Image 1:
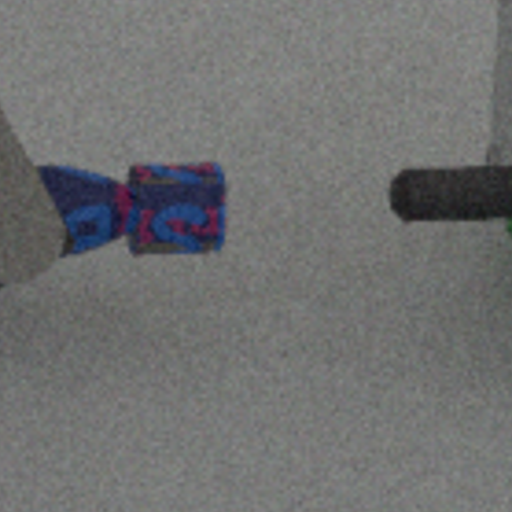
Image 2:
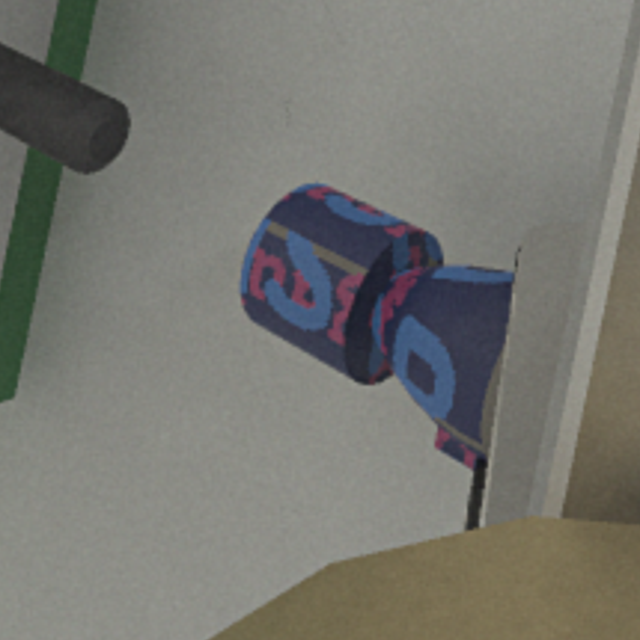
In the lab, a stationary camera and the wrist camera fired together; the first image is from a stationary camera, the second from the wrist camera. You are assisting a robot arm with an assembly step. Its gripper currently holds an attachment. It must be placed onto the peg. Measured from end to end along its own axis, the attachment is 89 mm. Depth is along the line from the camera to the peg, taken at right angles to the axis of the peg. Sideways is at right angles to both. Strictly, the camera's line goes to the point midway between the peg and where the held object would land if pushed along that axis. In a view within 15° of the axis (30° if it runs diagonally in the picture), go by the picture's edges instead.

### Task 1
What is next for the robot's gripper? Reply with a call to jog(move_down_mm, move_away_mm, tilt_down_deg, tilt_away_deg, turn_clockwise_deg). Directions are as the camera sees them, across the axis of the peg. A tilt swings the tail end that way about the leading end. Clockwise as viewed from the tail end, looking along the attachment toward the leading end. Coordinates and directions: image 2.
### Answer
jog(-1.3, -3.2, 1, 0, 0)
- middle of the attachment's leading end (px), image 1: (218, 207)
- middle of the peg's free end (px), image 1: (392, 195)
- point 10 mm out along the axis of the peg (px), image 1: (333, 196)
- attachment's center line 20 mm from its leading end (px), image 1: (95, 210)
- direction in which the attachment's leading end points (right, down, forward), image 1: [0.92, 0.02, 0.40]
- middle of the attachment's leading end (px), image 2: (292, 253)
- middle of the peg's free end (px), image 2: (108, 141)
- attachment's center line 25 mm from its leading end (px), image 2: (489, 354)
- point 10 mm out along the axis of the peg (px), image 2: (164, 170)
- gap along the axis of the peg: 2.8 cm
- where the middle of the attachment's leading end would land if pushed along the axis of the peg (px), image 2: (119, 161)
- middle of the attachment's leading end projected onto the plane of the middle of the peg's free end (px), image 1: (388, 204)
